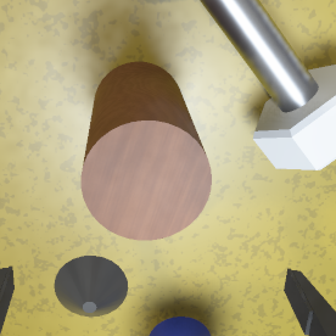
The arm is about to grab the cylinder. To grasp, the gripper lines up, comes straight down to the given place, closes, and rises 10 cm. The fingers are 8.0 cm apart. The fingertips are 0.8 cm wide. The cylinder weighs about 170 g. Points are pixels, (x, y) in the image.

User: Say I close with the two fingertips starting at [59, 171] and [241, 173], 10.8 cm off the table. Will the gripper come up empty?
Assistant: No
